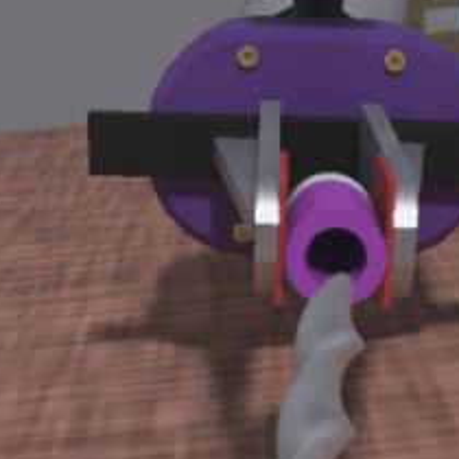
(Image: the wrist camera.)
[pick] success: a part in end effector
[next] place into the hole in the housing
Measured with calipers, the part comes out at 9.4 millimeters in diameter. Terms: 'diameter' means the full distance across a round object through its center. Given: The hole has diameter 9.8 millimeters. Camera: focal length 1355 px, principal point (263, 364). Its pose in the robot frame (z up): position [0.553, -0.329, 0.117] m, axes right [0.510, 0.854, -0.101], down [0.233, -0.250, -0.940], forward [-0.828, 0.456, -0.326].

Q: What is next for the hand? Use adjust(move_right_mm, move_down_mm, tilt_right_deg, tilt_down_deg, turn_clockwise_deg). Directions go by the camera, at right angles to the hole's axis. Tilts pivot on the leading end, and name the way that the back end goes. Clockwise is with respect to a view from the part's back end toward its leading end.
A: adjust(0.7, -1.5, 6, -10, 0)

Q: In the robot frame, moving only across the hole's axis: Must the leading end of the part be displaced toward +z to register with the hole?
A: Yes

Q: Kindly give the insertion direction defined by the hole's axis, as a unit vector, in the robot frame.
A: [-0.85, 0.52, -0.04]

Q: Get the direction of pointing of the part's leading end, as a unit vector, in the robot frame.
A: [-0.78, 0.61, 0.13]
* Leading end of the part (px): (336, 302)
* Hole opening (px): (335, 258)
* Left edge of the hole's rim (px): (304, 258)
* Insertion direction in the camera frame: [0.01, -0.29, 0.96]
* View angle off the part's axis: 25°
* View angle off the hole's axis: 13°
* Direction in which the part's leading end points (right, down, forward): [0.11, -0.46, 0.88]

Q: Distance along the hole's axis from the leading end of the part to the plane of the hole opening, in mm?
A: Unclear from nearly end-on: roughly 5 to 27 mm. A look from the side would settle it.
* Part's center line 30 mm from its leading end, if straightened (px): (346, 364)
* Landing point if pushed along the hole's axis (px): (331, 267)
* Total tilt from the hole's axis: 12°
